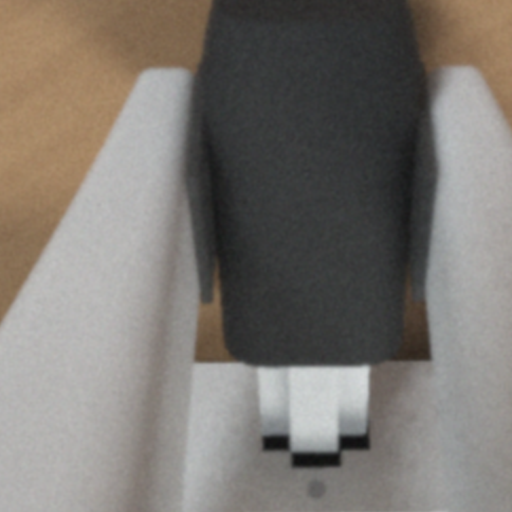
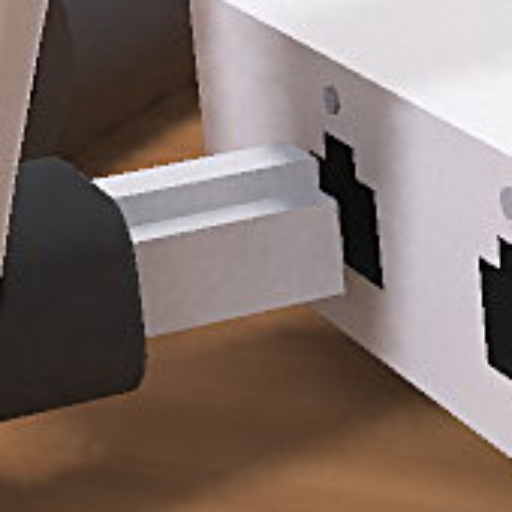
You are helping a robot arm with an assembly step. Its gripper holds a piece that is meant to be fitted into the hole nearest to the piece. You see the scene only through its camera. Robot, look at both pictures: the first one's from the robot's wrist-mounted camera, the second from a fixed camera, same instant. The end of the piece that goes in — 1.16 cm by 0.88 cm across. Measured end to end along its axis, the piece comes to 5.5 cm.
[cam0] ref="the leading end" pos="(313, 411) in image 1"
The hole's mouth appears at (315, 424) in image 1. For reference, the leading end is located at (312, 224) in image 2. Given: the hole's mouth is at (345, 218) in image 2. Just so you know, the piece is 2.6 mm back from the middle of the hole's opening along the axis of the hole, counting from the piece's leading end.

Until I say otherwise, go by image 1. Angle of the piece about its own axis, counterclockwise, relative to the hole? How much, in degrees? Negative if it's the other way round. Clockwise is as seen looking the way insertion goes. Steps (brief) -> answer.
Across its leading end, its midline runs from (262, 412) to (364, 410)
Matched to the hole, that would run from (262, 412) to (364, 410)
So it's rolled about 0°
Answer: 0
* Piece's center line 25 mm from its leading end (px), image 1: (312, 251)
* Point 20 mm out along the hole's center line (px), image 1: (315, 303)
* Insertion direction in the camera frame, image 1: [0.00, 0.80, 0.60]
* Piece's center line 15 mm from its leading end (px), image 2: (101, 269)
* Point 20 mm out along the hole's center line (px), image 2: (65, 278)
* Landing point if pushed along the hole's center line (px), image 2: (346, 217)
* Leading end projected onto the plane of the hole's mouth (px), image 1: (314, 425)
